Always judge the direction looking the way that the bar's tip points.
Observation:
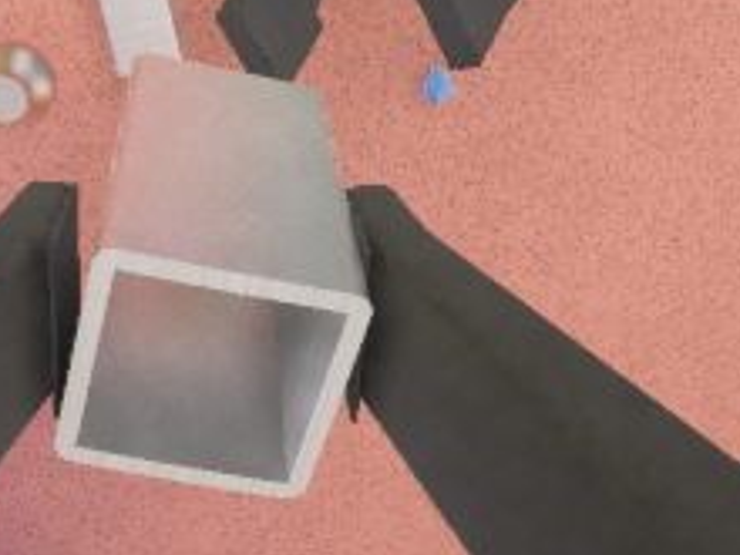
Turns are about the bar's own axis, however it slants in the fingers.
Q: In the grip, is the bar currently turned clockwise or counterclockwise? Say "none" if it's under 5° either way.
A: clockwise
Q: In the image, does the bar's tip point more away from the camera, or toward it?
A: away
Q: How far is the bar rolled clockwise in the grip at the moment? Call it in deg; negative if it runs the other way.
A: 12
